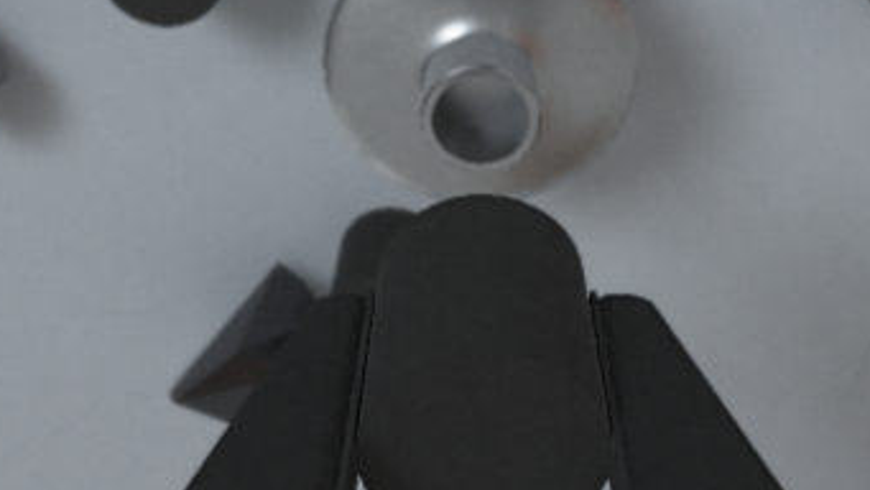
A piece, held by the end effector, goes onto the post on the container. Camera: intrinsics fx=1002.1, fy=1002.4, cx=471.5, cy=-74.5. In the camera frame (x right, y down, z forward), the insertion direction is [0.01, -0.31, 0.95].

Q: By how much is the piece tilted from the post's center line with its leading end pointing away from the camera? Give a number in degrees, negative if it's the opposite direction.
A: -1

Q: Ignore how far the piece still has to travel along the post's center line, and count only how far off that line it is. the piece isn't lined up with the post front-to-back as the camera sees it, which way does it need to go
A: back, away from the camera

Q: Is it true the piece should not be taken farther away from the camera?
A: No
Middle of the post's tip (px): (480, 120)
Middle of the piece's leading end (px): (481, 280)
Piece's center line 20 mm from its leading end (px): (484, 446)
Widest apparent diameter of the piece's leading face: 205 px
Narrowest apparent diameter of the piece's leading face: 170 px
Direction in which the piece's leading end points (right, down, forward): [0.00, -0.32, 0.95]
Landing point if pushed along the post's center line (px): (481, 115)
